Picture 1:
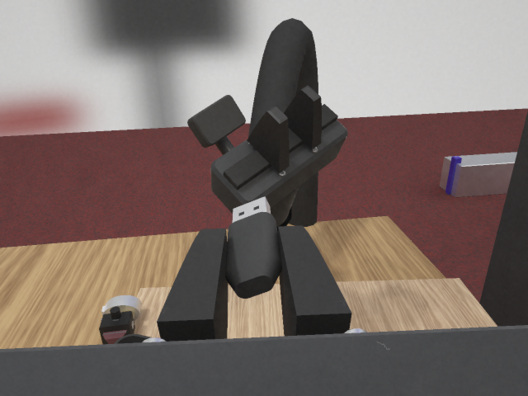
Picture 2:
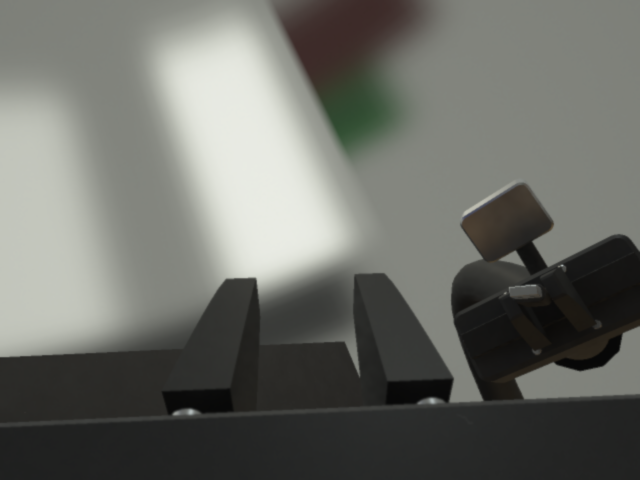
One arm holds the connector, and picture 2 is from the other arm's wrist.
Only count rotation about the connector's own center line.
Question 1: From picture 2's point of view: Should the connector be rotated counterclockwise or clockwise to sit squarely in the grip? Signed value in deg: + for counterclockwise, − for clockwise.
22
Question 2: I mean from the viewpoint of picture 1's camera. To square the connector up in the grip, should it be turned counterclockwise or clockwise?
clockwise
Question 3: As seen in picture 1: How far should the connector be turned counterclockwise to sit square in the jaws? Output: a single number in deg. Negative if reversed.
-22
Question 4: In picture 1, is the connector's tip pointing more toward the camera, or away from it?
away
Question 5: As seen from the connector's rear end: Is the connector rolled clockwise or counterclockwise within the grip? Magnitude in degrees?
22° counterclockwise
